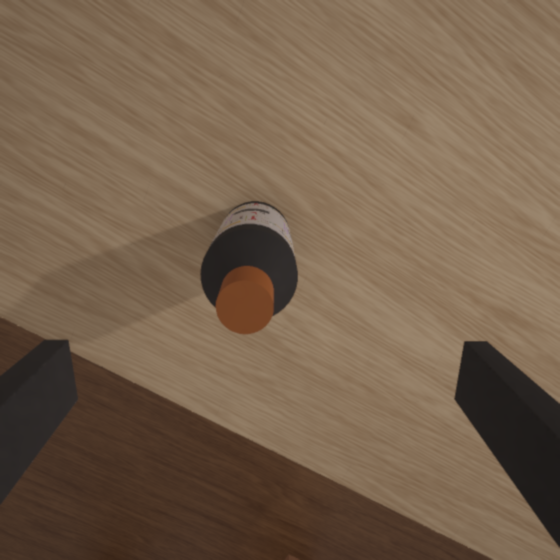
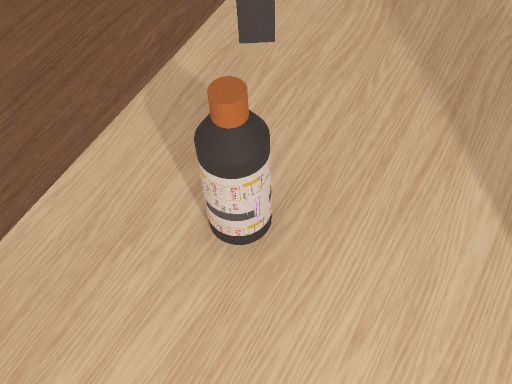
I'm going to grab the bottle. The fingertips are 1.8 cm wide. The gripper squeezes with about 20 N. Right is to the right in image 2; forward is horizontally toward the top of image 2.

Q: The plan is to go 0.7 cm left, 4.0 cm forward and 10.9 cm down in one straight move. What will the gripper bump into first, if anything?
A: Nothing
